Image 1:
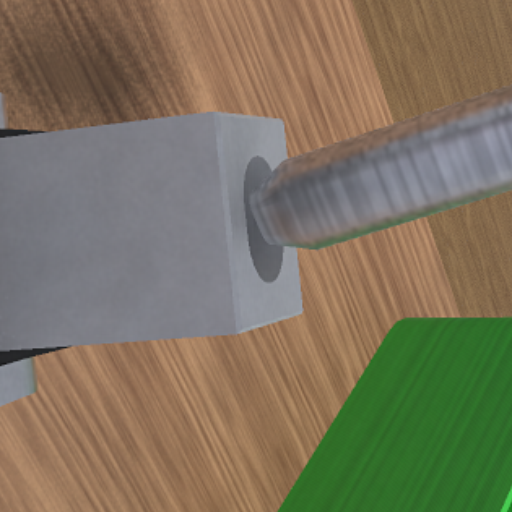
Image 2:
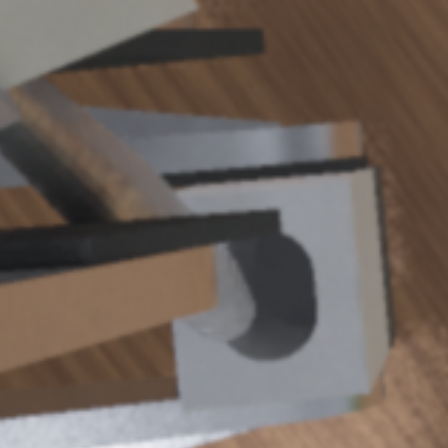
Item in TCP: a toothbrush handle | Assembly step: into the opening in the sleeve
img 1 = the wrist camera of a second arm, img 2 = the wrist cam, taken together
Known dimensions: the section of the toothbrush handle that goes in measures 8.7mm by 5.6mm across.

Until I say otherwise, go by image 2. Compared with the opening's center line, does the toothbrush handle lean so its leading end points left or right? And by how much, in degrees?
0°

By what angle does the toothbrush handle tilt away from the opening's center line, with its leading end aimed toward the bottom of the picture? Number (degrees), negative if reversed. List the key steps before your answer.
Leading end at [219, 298]
50 mm back along its center line: [125, 211]
If it were straight, that would be at [127, 359]
The difference has a component of 147.0 px toward the top of the picture
At about 14.8 px/mm, that's 147.0 / 14.8 = 9.9 mm
Its back end leans asin(9.9 / 50) = 11° that way, so its leading end points toward the bottom of the picture
Final answer: 11

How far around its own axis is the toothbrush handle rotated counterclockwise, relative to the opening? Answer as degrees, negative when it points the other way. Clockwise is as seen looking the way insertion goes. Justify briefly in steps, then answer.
Across its leading end, its midline runs from [201, 306] to [237, 290]
Matched to the opening, that would run from [200, 300] to [239, 297]
So it's rolled about 20° counterclockwise
Final answer: 20

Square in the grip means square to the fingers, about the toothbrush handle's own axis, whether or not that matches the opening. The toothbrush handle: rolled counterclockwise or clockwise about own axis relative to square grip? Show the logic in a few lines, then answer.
Across its leading end, its midline runs from [201, 306] to [237, 290]
Square in the fingers, that would run from [200, 300] to [239, 296]
So it's rolled about 20° counterclockwise
Final answer: counterclockwise
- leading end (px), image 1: [261, 217]
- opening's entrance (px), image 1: [264, 219]
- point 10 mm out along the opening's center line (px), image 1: [365, 209]
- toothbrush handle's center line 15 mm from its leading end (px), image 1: [415, 168]
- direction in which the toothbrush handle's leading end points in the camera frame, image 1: [-0.92, 0.27, 0.28]
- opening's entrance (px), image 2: [265, 295]
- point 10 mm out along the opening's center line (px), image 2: [253, 304]
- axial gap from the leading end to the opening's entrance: 1.3 mm
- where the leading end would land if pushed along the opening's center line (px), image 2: [221, 297]
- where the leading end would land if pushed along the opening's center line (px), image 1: [248, 218]
